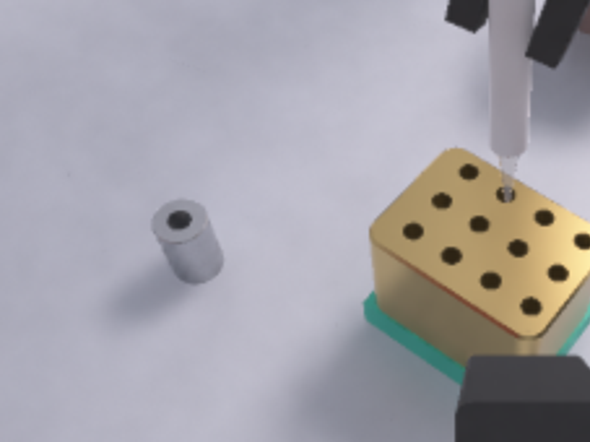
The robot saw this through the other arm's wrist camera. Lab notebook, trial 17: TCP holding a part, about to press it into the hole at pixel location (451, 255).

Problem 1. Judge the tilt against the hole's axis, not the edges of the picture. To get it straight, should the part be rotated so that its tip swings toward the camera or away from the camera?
Away from the camera

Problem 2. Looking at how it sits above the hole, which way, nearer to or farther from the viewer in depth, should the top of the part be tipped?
Toward the viewer

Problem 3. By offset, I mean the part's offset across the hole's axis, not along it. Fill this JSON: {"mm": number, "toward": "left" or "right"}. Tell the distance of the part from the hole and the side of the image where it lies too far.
{"mm": 16, "toward": "right"}

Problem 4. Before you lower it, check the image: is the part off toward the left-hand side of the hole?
No

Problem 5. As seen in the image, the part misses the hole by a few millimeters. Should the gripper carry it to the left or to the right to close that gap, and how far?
To the left, 16 mm

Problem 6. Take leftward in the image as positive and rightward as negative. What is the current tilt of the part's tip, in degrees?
-4.8°

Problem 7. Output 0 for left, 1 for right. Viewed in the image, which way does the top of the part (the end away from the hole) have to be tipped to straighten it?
1
